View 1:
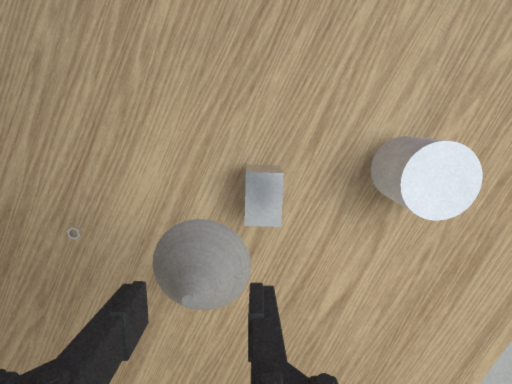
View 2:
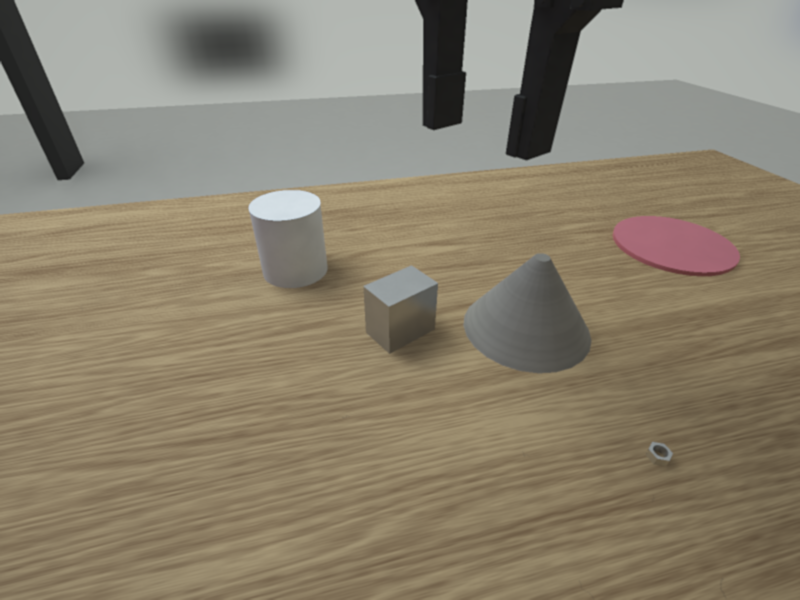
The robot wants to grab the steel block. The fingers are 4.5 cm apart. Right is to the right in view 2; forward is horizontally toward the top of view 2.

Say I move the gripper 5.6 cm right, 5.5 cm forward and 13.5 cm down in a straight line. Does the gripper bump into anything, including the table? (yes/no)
yes
